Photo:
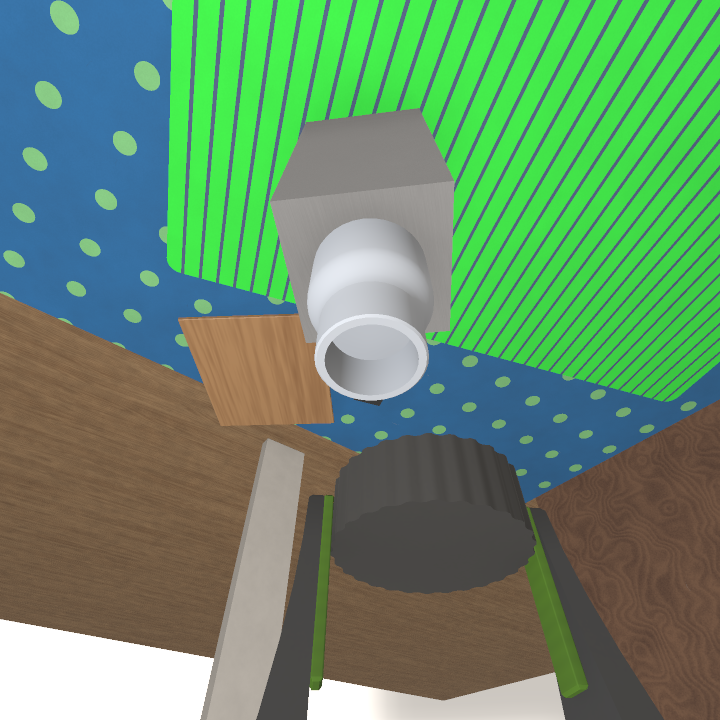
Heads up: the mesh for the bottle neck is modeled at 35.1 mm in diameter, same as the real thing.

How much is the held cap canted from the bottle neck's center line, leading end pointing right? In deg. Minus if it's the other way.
1
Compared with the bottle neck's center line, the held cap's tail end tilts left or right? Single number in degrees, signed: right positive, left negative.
-1
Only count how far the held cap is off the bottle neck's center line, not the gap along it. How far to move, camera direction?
1 mm toward the camera.
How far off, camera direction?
1 mm too far from the camera.
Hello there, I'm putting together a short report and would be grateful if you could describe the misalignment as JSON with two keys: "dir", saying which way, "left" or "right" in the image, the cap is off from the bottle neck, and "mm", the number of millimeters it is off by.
{"dir": "right", "mm": 11}
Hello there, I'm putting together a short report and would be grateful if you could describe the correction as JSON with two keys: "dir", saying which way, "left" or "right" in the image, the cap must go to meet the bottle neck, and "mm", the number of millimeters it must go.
{"dir": "left", "mm": 11}
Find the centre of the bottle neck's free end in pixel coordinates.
[371, 362]
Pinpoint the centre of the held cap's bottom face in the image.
[424, 490]
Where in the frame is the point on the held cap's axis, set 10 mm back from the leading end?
[429, 533]
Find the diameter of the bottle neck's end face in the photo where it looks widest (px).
110 px
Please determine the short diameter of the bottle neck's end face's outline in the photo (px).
82 px
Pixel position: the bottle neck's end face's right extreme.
[426, 358]
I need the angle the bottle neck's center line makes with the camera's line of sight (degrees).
41 deg
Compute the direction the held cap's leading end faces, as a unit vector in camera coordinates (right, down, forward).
[0.02, -0.65, 0.76]
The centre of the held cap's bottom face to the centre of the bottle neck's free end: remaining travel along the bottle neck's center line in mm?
44 mm
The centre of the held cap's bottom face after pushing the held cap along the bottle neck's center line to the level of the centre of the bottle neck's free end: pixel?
[409, 362]
